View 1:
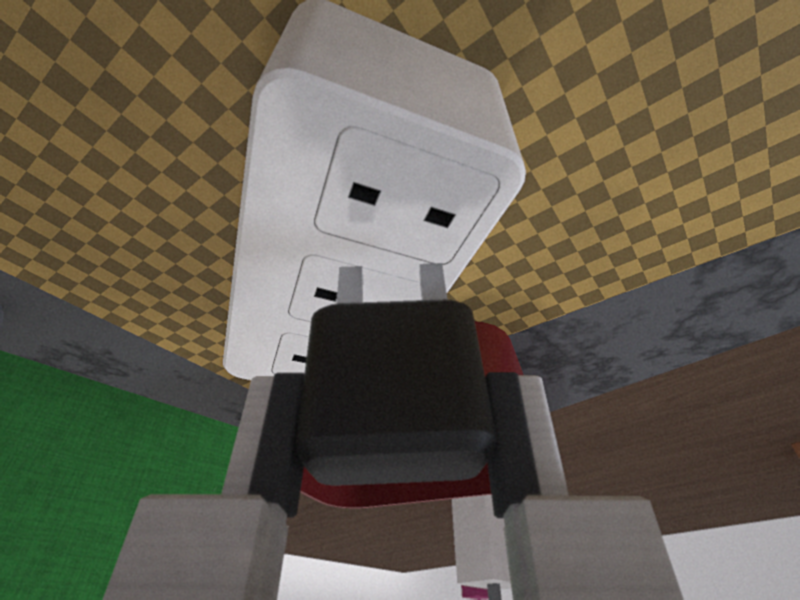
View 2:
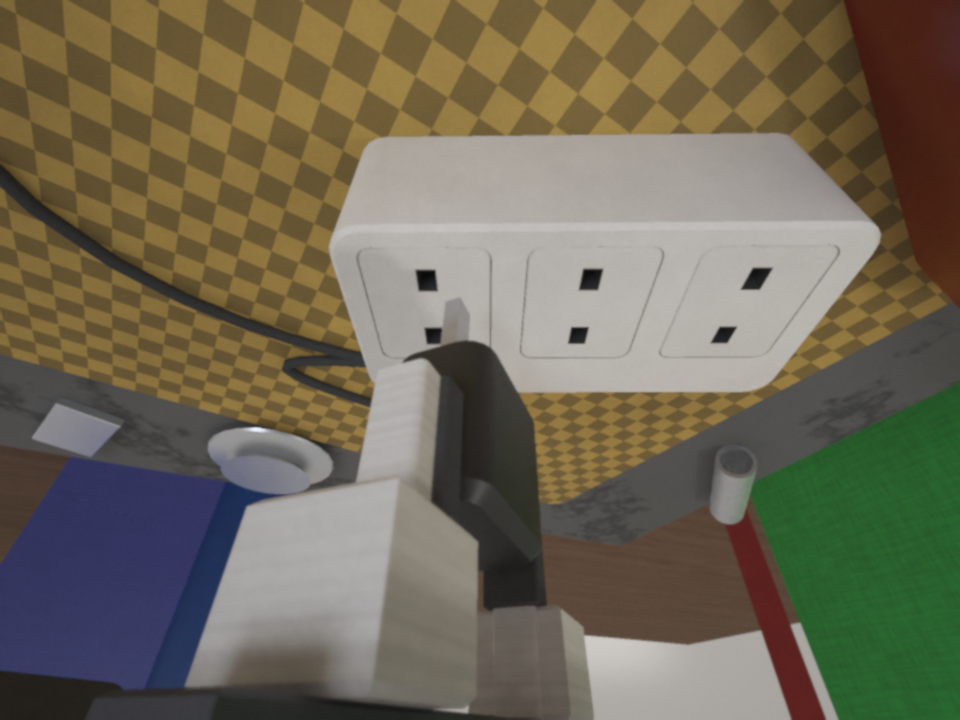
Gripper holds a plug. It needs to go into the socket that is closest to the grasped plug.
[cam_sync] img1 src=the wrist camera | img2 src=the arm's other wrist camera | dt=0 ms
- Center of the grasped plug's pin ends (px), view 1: [391, 268]
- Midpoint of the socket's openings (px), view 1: [402, 206]
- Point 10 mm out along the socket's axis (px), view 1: [402, 230]
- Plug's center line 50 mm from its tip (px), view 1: [396, 444]
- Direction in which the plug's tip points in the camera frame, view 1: [-0.04, -0.76, 0.64]
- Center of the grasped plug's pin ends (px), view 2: [474, 335]
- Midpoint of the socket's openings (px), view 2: [430, 310]
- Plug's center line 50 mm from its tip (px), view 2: [466, 516]
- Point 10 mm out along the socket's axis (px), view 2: [428, 335]
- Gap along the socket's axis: 12 mm
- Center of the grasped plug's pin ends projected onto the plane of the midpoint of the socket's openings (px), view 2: [475, 306]
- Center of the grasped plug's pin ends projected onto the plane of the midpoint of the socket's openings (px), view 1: [391, 240]
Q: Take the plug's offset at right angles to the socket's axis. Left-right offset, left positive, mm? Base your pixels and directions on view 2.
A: -13 mm
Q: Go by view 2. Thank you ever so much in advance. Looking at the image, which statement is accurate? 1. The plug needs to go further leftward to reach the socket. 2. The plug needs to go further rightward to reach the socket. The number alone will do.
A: 1
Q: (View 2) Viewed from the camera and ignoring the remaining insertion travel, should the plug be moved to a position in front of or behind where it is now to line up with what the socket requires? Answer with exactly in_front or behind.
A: behind
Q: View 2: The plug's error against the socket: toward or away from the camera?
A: Toward
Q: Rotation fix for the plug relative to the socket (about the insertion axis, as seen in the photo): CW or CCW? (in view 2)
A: CW
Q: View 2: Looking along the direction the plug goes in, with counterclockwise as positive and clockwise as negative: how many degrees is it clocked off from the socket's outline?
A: 22°
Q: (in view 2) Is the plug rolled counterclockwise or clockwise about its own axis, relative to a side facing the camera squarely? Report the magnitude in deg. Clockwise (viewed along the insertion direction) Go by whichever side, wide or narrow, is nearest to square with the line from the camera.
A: Counterclockwise, 25°
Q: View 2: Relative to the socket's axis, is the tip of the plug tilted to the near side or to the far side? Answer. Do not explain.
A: Far side
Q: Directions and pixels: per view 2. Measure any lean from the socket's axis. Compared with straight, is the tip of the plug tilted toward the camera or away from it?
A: The tip is tilted 2° away from the camera.
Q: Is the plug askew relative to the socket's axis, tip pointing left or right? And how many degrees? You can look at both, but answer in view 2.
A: Right, 1°
